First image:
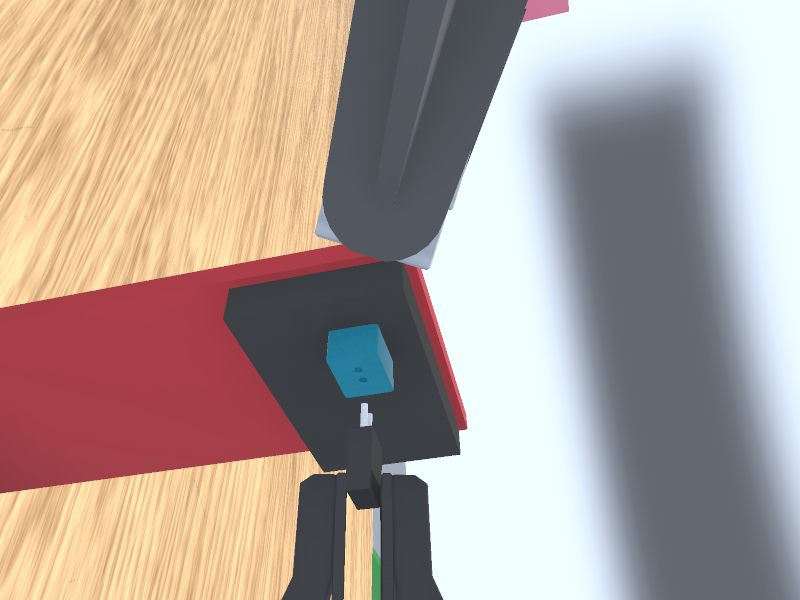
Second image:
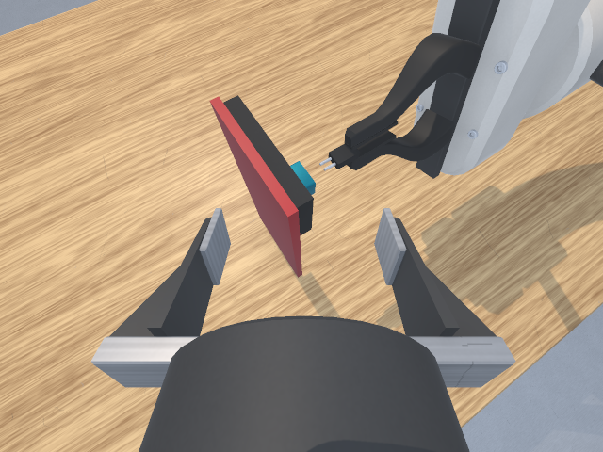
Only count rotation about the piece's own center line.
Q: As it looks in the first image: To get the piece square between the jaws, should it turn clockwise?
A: Yes
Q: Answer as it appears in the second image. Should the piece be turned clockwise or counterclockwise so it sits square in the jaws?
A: Counterclockwise
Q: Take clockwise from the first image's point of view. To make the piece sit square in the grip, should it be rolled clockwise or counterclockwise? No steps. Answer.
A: Clockwise
